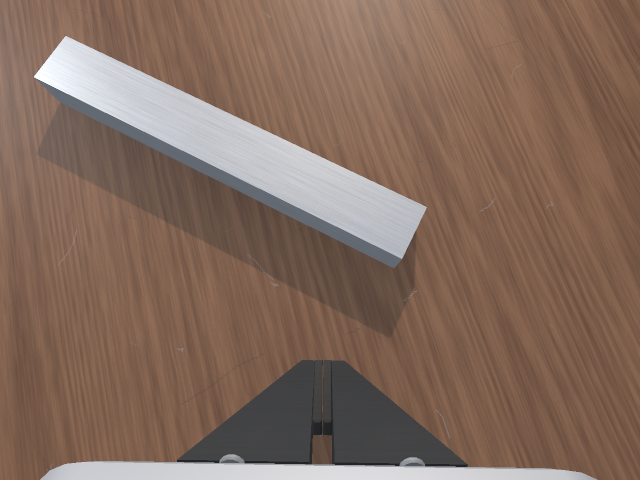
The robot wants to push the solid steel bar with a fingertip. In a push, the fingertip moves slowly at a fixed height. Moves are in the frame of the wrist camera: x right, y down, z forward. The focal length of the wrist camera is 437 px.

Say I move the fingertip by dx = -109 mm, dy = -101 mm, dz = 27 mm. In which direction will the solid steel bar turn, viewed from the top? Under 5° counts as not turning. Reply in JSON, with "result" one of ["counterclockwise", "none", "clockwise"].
{"result": "none"}
